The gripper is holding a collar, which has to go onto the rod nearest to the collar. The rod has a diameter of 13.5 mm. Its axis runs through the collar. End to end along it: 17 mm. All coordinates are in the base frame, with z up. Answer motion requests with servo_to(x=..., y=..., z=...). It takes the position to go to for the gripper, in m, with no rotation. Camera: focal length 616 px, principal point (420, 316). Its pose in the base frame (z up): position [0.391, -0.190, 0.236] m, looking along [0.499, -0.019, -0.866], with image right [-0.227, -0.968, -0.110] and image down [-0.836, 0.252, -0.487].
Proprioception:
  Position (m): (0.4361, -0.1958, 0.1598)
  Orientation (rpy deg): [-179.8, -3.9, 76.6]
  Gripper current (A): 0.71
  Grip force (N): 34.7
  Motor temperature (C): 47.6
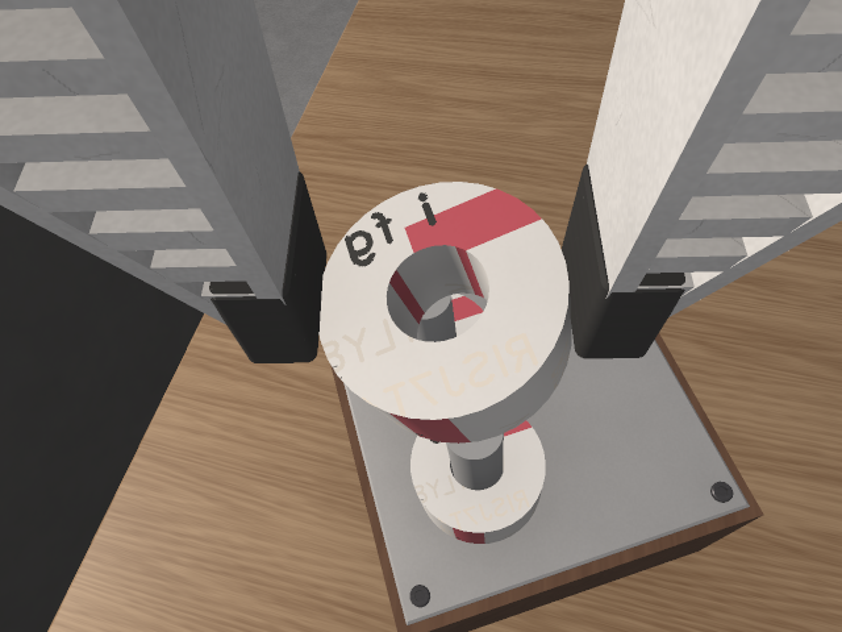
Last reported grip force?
34.7 N
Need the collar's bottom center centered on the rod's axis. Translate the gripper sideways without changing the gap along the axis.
servo_to(x=0.4354, y=-0.1961, z=0.1598)
